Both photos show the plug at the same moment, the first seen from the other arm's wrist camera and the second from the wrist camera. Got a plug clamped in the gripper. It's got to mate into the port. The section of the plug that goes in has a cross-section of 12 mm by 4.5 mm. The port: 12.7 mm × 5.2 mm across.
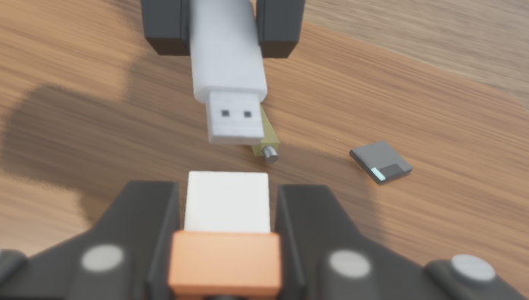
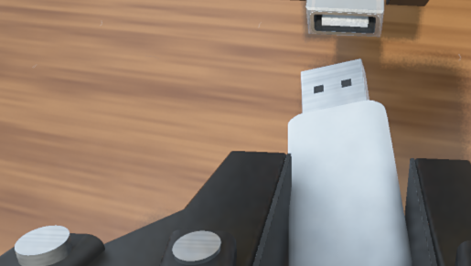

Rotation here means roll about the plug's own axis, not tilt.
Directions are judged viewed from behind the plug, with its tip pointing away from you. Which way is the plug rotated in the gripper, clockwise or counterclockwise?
counterclockwise
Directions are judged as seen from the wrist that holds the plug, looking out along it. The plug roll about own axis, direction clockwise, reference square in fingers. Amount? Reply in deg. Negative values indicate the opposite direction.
-14
